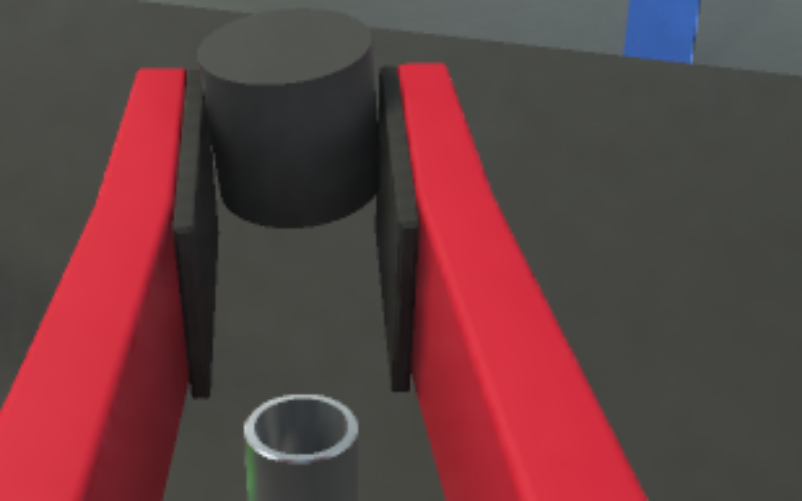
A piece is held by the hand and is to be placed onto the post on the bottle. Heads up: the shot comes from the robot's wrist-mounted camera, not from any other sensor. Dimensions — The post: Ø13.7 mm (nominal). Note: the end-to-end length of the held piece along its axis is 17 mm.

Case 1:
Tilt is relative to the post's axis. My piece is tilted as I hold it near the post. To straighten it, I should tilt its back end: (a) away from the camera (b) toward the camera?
a
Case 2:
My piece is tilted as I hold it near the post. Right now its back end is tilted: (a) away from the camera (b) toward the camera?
b
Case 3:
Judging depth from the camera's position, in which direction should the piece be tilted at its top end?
Away from the camera's position
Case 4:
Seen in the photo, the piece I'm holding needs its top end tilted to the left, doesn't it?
No
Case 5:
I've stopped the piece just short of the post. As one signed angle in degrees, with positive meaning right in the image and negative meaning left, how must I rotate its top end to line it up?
5°
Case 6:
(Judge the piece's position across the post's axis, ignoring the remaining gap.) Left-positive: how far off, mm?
-1 mm
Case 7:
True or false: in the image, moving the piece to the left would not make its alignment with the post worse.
True
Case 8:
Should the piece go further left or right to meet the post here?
left
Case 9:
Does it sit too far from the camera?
Yes.
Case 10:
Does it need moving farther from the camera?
No.
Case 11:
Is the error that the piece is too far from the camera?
Yes
